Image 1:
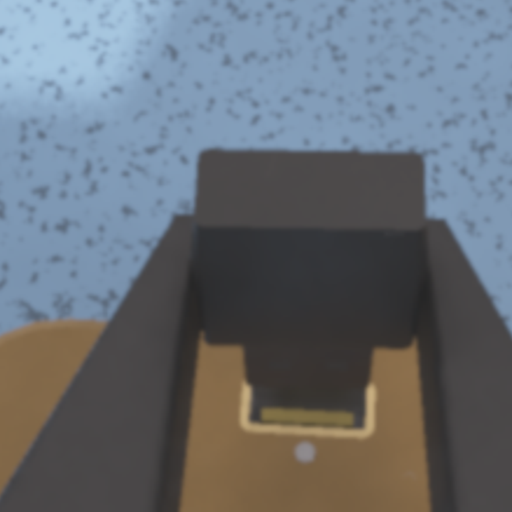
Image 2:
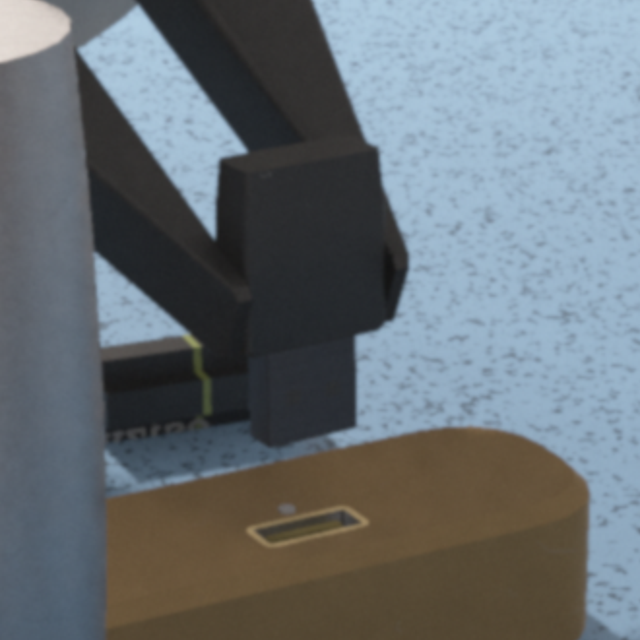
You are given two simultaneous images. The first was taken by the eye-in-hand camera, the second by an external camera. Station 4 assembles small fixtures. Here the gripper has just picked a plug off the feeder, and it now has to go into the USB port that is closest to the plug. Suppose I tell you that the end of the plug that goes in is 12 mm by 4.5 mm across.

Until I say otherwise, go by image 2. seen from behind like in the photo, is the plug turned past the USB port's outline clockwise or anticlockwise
anticlockwise

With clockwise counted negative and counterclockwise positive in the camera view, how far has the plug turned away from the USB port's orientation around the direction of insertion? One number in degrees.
+2°

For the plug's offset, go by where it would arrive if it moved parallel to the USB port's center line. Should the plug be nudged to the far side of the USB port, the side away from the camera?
No
